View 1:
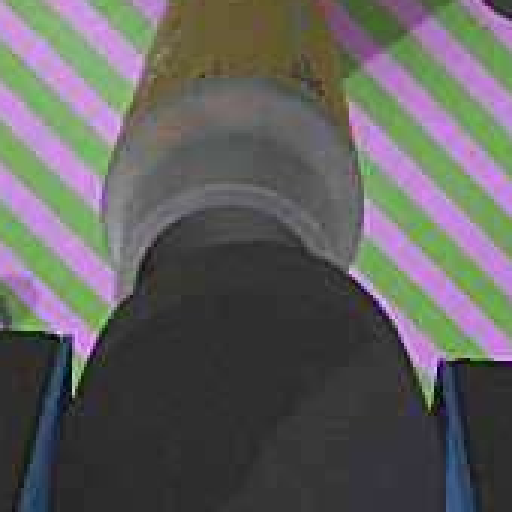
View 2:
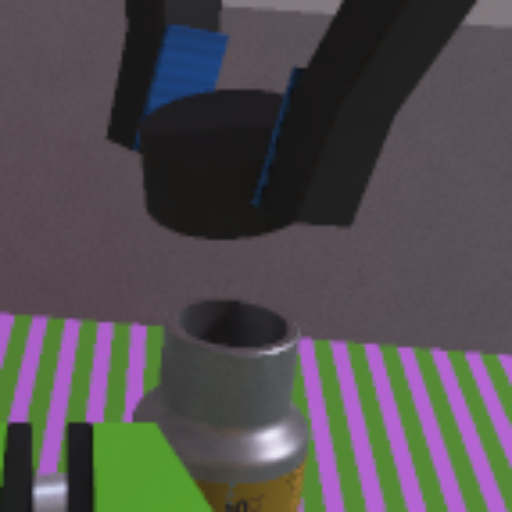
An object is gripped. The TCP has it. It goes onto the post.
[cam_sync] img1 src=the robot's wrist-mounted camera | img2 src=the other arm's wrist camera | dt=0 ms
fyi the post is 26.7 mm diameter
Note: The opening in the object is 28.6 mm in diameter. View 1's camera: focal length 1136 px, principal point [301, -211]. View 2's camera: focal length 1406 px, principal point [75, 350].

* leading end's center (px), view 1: [248, 418]
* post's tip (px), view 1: [227, 296]
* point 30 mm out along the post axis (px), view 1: [215, 467]
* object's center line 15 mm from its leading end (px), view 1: [248, 495]
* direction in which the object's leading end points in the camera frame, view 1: [-0.05, 0.14, 0.99]
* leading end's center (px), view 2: [230, 198]
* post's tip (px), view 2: [232, 323]
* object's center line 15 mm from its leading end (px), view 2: [227, 125]
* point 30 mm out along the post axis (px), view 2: [250, 177]
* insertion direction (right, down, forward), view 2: [-0.06, 0.90, 0.44]
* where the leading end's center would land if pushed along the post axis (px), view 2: [216, 319]
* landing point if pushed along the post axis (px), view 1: [252, 283]

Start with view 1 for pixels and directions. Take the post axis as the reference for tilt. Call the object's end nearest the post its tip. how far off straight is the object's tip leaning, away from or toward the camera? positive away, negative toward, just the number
+11.7°

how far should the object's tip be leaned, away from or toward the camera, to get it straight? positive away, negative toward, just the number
-11.7°

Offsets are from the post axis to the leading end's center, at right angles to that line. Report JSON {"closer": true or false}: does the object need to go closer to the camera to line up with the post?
{"closer": false}

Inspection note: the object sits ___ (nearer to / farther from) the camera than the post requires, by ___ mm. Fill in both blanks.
Nearer to, 2 mm
